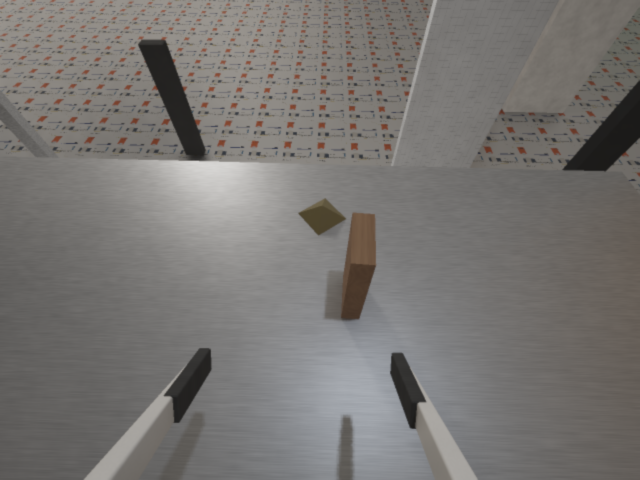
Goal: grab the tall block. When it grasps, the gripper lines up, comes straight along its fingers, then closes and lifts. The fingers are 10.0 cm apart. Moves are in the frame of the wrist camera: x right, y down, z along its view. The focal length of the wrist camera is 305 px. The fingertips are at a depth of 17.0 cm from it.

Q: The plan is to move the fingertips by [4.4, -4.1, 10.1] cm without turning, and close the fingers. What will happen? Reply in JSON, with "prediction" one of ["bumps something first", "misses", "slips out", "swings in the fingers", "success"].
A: {"prediction": "success"}

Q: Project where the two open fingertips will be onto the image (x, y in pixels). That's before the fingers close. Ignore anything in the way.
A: [301, 268] and [414, 271]

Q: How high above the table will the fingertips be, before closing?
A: 7.4 cm

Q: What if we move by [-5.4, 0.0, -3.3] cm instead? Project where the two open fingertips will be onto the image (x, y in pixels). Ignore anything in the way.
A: [64, 388] and [286, 393]

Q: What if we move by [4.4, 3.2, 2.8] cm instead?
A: [294, 390] and [447, 394]

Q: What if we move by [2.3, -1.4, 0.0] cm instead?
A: [252, 334] and [431, 338]

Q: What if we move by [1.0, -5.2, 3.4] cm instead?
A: [244, 261] and [393, 264]
